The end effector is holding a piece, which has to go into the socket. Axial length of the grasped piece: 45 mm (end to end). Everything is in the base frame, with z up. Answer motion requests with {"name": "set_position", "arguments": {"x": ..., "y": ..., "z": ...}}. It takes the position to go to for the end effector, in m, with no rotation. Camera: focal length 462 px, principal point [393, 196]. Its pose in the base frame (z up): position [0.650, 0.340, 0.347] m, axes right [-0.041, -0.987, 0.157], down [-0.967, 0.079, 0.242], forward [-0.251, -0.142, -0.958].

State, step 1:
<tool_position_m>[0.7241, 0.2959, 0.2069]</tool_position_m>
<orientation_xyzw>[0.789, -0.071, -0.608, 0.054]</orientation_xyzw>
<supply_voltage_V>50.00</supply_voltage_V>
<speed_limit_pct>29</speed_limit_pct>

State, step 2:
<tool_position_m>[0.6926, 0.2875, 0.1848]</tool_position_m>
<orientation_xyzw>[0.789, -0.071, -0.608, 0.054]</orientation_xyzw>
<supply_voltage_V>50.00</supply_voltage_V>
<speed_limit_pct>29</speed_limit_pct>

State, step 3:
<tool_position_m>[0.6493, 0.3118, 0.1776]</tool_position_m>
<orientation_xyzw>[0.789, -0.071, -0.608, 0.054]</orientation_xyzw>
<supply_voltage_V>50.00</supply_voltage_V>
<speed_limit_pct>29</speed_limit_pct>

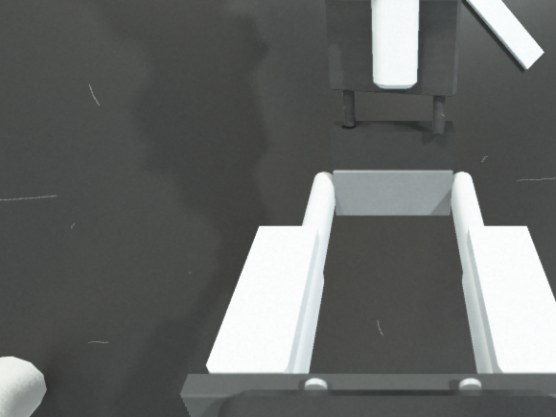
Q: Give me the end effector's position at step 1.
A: [0.7241, 0.2959, 0.2069]
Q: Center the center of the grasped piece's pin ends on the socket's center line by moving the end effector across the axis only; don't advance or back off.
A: {"name": "set_position", "arguments": {"x": 0.6506, "y": 0.3109, "z": 0.1727}}
